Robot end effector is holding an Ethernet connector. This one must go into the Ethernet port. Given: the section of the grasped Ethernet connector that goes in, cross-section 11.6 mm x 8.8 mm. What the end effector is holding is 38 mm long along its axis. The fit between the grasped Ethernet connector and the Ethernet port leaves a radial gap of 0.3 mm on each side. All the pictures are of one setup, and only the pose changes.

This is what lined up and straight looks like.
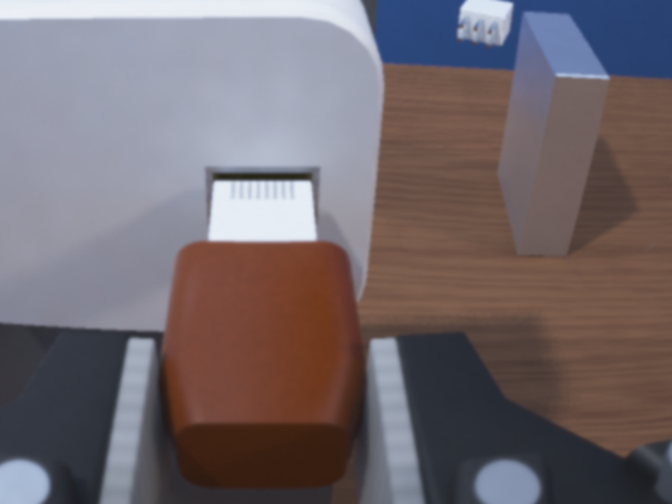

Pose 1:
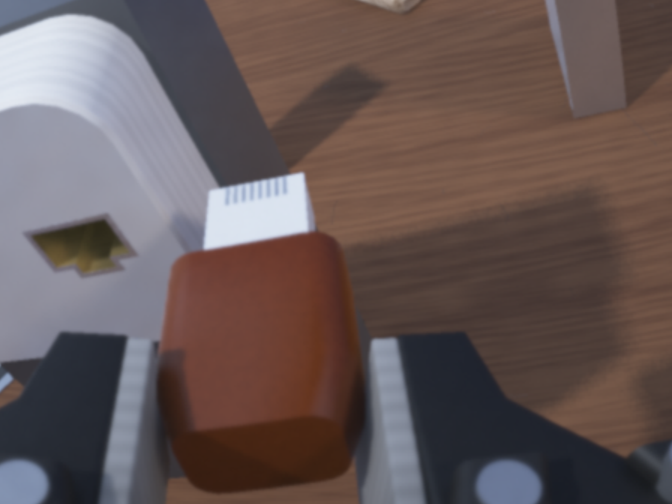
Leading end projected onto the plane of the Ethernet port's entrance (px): [262, 196]

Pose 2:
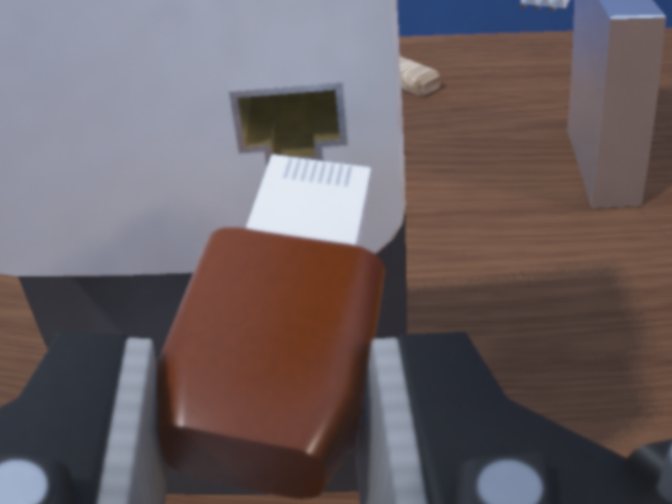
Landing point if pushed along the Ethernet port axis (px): [320, 147]

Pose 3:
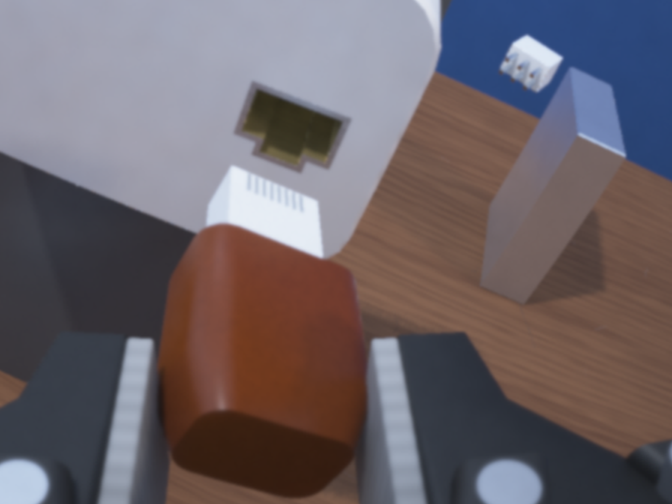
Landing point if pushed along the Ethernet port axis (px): [280, 148]

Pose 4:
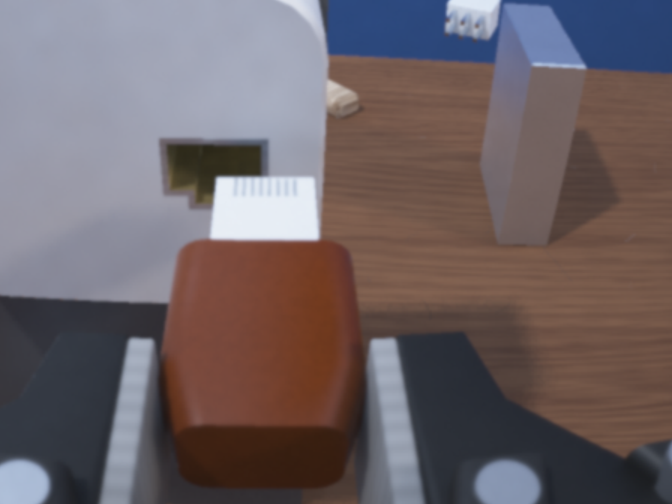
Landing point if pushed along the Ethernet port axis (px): [265, 170]

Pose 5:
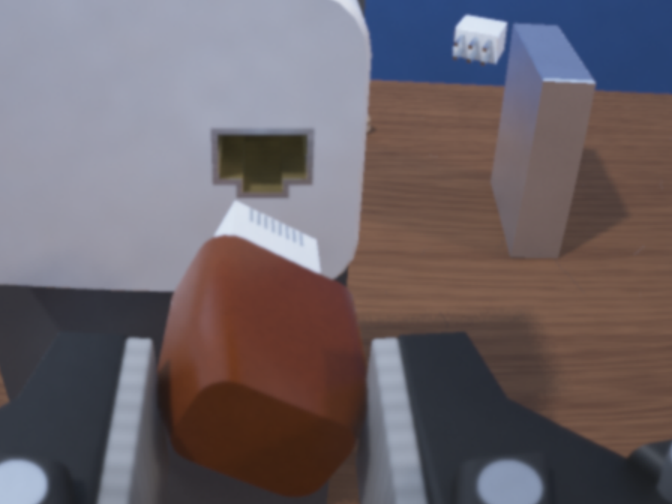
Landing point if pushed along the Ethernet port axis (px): [263, 189]

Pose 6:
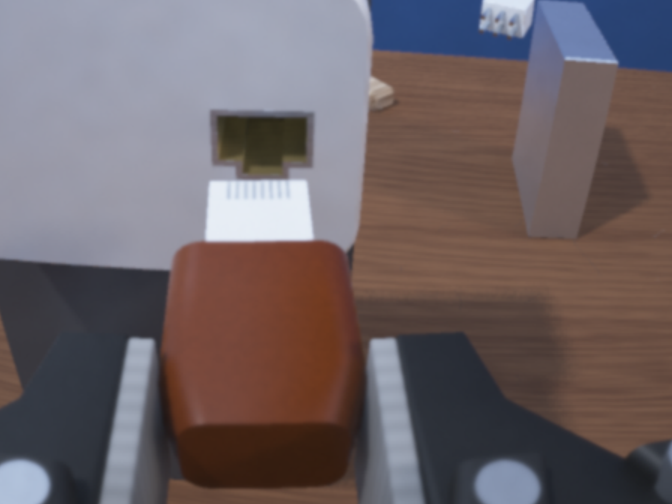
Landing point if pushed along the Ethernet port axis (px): [262, 148]

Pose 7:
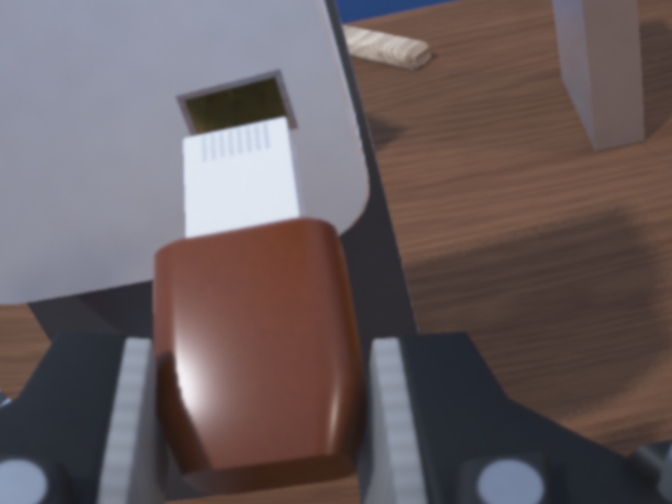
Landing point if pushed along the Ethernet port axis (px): [243, 93]
